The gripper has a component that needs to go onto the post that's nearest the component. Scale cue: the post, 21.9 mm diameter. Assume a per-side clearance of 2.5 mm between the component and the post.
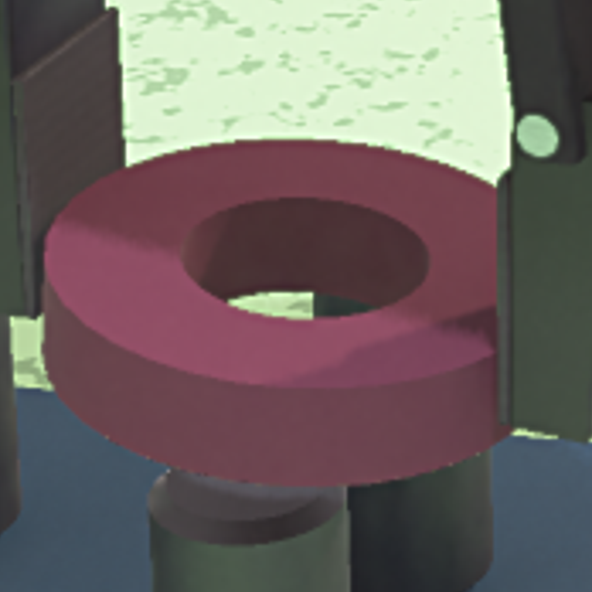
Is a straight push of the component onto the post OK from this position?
No. Tilt the component's upper end 5 degrees to the left and 2 degrees further from the camera, pivoting on its bottom. Move the component 6.3 mm to the left. Then push it straight on.
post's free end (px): (247, 479)
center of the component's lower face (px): (300, 353)
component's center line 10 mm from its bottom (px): (305, 273)
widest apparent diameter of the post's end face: 163 px
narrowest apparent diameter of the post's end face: 80 px
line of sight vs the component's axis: 60 degrees
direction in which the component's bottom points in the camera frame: [-0.12, 0.91, 0.40]
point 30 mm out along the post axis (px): (237, 237)
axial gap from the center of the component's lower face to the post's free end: 16.4 mm
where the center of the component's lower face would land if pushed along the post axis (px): (305, 483)
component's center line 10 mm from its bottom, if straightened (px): (297, 271)
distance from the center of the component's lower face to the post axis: 6.5 mm
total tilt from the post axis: 5 degrees
